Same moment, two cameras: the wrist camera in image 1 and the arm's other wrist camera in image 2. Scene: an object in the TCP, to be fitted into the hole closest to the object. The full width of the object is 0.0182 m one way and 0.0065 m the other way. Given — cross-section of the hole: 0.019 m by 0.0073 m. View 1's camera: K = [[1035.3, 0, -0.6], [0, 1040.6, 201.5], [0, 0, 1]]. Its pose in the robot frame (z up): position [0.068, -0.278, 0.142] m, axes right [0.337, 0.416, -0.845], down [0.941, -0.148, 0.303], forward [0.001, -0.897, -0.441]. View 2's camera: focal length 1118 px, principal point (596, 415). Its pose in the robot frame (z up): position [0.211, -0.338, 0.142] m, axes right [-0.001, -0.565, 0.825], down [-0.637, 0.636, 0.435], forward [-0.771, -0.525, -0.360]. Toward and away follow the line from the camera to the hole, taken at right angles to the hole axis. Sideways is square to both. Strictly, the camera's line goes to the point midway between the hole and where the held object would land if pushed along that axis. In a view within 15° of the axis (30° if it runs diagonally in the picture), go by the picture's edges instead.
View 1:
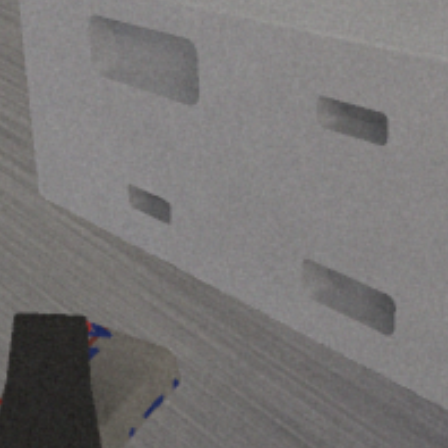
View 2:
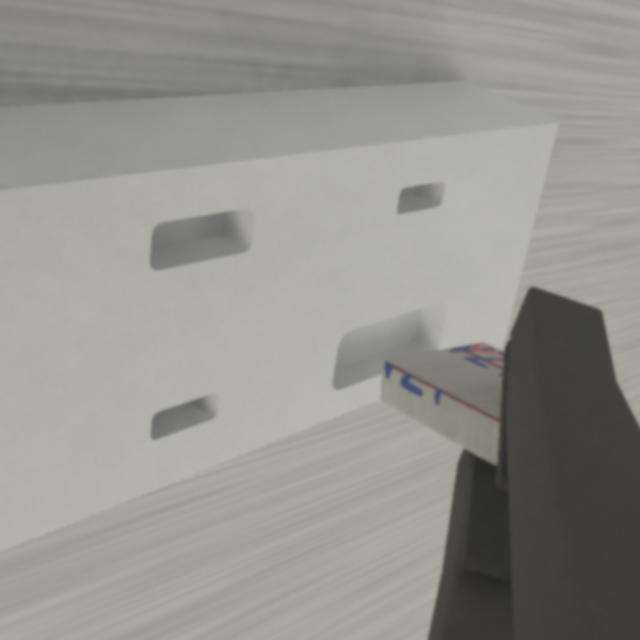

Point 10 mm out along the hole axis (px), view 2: (253, 265)
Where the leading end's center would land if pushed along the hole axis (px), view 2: (230, 260)
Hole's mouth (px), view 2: (204, 238)
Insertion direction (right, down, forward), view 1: [0.84, -0.30, 0.44]
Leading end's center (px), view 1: (127, 349)
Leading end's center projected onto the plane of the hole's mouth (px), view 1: (320, 259)
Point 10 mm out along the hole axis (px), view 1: (302, 318)

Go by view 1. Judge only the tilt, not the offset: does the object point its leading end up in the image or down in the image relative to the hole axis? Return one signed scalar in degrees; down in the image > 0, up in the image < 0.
-18

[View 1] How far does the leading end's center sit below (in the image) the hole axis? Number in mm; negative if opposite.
-7

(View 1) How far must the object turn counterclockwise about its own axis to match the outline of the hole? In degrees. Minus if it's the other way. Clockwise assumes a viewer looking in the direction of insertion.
0

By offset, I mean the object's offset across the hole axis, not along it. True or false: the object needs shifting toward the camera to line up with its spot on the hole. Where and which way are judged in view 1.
True

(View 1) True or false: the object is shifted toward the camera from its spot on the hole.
False
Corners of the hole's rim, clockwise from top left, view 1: (302, 256), (396, 298), (393, 339), (301, 294)
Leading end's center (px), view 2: (435, 372)
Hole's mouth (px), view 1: (346, 296)

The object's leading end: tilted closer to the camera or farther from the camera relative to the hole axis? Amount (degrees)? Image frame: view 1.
5° farther
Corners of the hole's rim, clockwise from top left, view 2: (152, 223), (256, 206), (251, 251), (148, 272)
